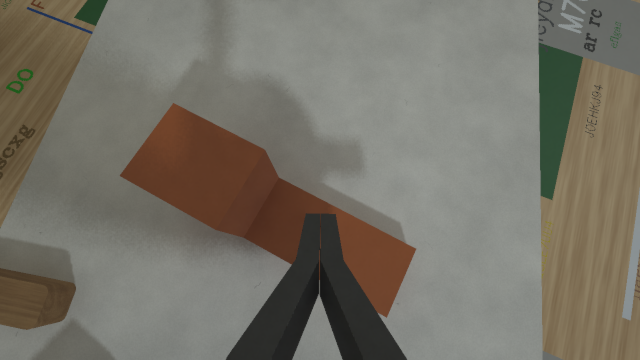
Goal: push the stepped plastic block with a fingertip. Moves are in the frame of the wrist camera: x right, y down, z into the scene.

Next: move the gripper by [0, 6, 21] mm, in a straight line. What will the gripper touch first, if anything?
Nothing

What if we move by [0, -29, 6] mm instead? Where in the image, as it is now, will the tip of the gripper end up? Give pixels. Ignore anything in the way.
[320, 162]

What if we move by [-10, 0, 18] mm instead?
[299, 224]

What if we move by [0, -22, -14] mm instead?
[320, 178]
